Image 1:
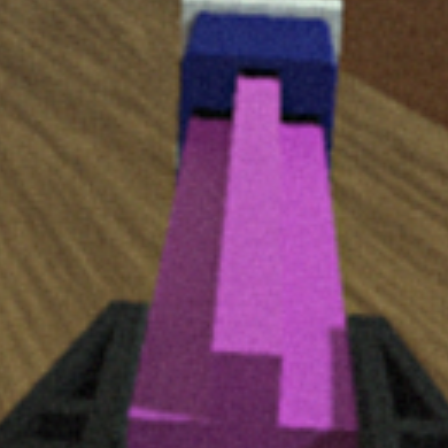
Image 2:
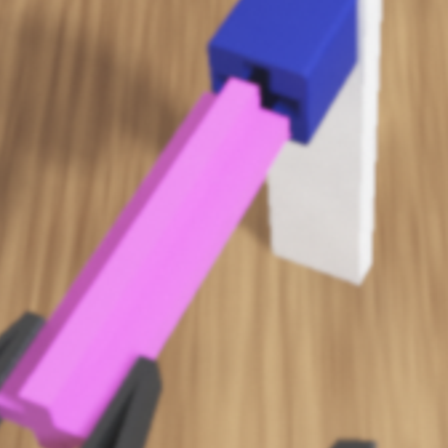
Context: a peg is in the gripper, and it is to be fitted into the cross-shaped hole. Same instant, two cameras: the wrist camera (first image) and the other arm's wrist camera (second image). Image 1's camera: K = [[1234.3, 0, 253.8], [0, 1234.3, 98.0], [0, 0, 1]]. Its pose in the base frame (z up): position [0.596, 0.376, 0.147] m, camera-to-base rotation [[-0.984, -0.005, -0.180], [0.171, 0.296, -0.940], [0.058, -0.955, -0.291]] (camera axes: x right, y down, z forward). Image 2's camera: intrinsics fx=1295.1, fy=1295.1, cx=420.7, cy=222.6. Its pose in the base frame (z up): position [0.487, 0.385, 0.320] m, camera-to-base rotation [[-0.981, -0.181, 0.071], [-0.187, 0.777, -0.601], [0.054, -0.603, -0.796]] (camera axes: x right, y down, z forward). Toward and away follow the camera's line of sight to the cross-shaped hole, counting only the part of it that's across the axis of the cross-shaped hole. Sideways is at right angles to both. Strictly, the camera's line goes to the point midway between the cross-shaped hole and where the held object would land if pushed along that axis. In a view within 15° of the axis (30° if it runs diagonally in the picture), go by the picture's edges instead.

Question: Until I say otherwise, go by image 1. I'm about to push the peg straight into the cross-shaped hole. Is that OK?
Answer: Yes. It's lined up and straight, so push it straight in.
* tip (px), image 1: (254,142)
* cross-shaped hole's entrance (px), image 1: (255,130)
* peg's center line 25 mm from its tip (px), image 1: (252,195)
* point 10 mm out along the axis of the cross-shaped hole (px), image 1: (254,148)
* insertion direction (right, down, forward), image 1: [0.01, -0.29, 0.96]
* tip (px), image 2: (246,114)
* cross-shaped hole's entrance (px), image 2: (258,96)
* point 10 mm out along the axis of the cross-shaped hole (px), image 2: (240,124)
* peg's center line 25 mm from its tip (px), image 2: (200,186)
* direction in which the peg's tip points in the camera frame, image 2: [0.37, -0.73, 0.57]
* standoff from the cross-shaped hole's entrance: 6.5 mm
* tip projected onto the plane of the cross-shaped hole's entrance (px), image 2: (258,96)
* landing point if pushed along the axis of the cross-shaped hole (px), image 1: (255,130)
